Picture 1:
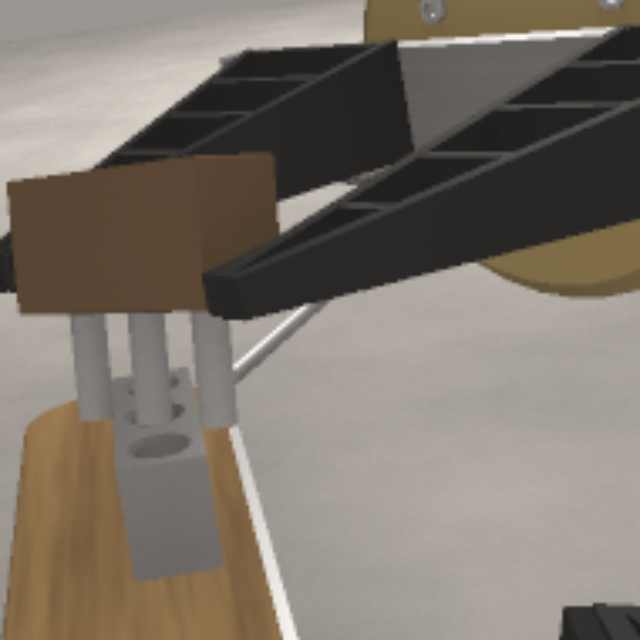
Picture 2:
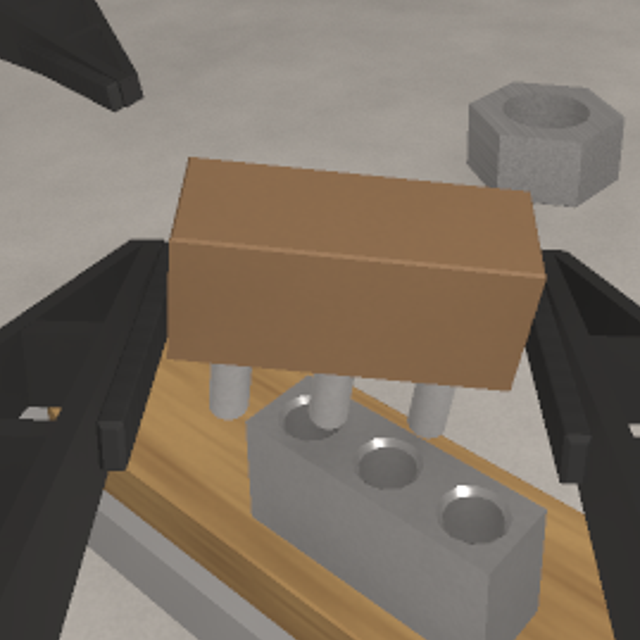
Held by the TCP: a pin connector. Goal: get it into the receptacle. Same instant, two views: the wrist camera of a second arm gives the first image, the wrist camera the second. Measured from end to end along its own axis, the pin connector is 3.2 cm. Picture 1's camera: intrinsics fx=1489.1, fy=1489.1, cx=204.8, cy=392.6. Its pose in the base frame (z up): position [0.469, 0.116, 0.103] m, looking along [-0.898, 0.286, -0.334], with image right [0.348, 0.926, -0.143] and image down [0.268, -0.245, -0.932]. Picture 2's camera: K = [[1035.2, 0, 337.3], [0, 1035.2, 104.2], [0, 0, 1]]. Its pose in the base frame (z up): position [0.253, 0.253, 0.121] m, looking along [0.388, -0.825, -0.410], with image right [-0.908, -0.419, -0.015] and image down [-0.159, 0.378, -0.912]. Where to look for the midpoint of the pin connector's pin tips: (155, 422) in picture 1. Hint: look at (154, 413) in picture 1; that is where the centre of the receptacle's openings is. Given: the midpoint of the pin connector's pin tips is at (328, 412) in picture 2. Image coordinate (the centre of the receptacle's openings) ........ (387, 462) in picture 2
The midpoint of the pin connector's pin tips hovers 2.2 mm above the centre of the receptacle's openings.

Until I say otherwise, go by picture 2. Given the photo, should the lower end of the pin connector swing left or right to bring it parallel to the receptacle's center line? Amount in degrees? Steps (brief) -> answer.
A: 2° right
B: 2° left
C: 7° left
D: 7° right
Lower end at (328, 412)
30 mm back along its center line: (357, 230)
If it were straight, that would be at (322, 194)
The difference has a component of 34.9 px right
At about 9.42 px/mm, that's 34.9 / 9.42 = 3.7 mm
Its upper end leans asin(3.7 / 30) = 7° that way, so its lower end points left
=> D

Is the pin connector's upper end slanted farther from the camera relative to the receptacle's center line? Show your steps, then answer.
If it were straight, the pin connector would be seen about 49° from end-on
It's seen about 38° from end-on
Its upper end leans 49 - 38 = 11° closer to the camera, so its lower end points farther from the camera
=> no

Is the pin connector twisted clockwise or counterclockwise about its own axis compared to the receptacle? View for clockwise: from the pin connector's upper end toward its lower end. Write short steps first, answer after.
Across its lower end, its midline runs from (210, 401) to (444, 423)
Matched to the receptacle, that would run from (245, 346) to (419, 487)
So it's rolled about 40° counterclockwise
=> counterclockwise

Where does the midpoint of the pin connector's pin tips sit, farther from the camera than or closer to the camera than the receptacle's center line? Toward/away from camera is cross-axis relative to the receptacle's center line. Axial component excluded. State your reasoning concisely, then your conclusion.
Picture 2: lower end at (328, 412), receptacle at (387, 462)
Picture 1: lower end at (155, 422), receptacle at (154, 413)
Let g be the gap along the axis, d the offset away from picture 2's camera, and s the offset to the right in picture 2
s ≈ -7.0 mm
In picture 2 it looks 5.5 mm out along the axis: 0.73 g + 0.69 d + 0.03 s = 5.5
In picture 1 it looks -1.1 mm out along the axis: 0.94 g - 0.22 d + 0.26 s = -1.1
Solving: g = 2.2 mm, d = 6.0 mm
=> farther

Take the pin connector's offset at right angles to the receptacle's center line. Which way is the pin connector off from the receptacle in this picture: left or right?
left

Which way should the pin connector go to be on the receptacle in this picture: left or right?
right

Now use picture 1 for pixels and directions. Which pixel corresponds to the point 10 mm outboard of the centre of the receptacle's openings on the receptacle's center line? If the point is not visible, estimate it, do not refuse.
(143, 343)

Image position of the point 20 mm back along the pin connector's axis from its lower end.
(141, 266)

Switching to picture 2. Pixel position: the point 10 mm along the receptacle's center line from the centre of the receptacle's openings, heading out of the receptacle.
(388, 394)

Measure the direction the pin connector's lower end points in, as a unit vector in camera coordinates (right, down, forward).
[-0.11, 0.80, 0.59]

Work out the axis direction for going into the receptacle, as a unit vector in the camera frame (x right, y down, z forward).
[0.02, 0.91, 0.41]

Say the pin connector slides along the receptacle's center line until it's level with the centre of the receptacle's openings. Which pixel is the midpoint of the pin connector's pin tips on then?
(328, 427)

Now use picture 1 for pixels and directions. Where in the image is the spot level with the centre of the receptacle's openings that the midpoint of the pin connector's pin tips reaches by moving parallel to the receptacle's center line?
(157, 438)

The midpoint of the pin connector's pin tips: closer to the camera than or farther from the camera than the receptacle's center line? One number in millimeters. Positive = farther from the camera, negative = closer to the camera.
-9.2

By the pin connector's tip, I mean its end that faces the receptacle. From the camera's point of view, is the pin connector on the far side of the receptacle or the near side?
The near side
